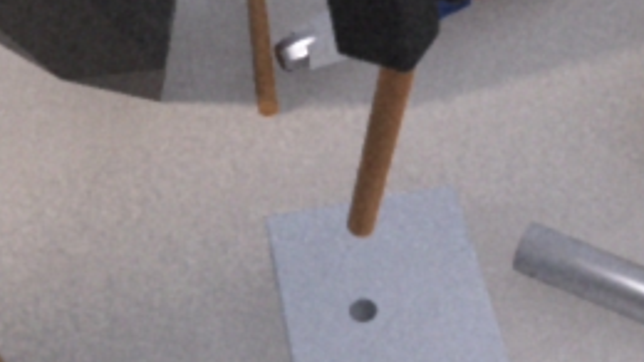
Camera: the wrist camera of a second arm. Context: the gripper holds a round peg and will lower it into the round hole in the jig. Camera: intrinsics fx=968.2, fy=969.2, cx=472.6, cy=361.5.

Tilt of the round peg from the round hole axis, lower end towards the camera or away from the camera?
away
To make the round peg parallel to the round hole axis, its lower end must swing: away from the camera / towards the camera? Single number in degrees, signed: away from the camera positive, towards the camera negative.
-8
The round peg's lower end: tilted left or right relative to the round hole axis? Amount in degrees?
left, 11°
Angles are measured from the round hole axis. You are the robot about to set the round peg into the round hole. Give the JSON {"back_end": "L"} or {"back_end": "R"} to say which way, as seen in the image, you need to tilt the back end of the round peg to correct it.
{"back_end": "L"}
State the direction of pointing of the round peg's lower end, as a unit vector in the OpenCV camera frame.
[-0.23, 0.41, 0.88]
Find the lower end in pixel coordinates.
(360,226)
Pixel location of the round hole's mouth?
(363,310)
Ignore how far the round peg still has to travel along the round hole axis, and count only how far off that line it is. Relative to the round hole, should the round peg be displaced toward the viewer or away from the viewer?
Toward the viewer
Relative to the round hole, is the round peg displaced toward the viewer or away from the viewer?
Away from the viewer
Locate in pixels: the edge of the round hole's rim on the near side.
(364,322)
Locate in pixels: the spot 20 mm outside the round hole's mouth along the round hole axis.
(353,236)
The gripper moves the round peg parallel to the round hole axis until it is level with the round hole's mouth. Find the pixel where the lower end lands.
(367,291)
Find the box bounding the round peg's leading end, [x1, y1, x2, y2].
[346, 214, 373, 238]
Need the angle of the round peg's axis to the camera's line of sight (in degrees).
33°
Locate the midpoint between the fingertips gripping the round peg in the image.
(415,9)
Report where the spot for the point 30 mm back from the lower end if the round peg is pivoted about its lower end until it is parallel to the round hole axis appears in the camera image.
(343,78)
